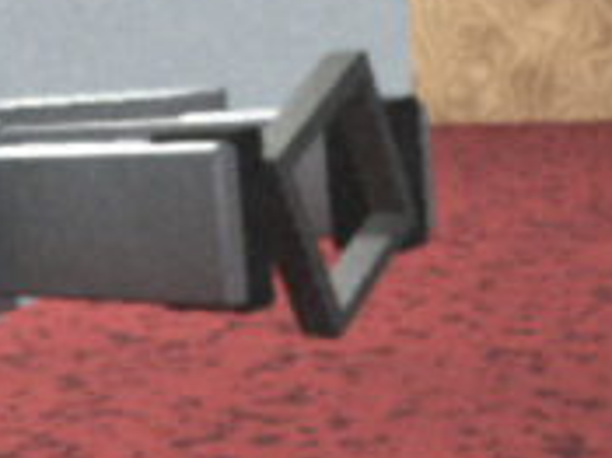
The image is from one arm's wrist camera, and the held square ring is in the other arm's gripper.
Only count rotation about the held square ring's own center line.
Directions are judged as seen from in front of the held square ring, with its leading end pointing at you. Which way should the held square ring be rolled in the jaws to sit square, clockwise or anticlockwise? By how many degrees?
26° clockwise
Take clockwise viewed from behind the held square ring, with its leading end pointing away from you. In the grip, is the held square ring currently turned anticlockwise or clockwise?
clockwise
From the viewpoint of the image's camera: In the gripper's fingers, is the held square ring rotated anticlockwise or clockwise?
anticlockwise
